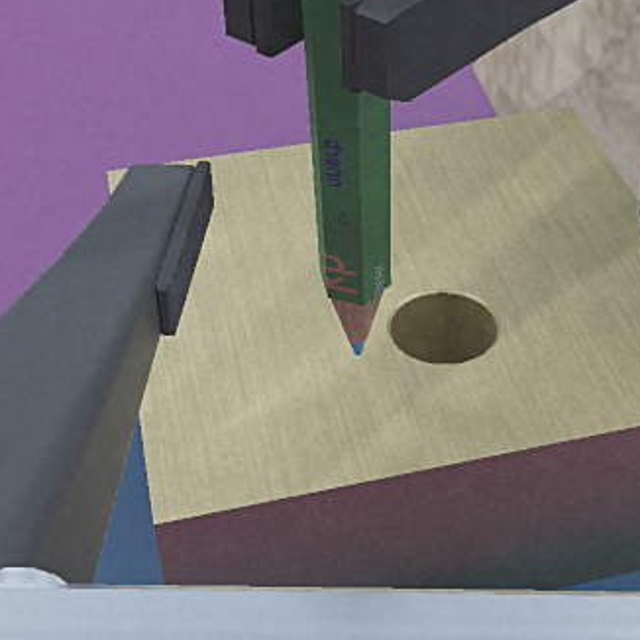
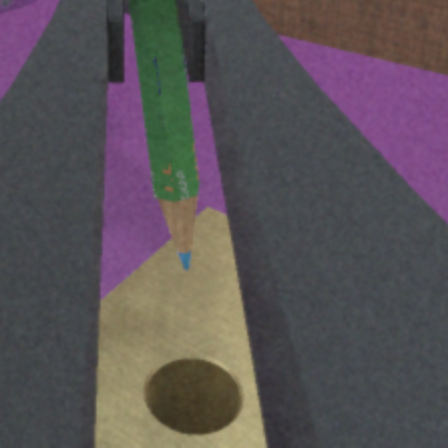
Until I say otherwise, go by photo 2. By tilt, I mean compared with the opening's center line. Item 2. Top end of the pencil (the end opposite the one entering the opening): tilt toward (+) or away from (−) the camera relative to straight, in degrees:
-8°

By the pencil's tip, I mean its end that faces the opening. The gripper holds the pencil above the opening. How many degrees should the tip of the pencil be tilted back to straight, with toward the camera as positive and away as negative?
-8°

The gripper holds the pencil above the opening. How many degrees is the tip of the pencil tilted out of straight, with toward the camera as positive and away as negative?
+8°

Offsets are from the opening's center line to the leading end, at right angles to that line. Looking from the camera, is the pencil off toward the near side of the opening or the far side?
Far side

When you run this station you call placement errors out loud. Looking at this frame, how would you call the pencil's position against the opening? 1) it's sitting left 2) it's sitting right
1

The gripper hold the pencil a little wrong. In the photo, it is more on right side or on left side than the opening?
Left side

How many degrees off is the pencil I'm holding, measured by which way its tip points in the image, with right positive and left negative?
7°

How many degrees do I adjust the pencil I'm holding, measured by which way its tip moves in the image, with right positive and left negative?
-7°
